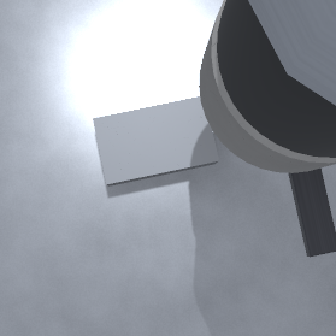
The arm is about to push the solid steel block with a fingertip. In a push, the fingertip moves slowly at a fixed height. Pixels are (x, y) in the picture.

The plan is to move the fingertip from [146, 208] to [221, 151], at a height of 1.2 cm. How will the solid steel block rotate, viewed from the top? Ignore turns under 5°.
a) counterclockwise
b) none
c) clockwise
a
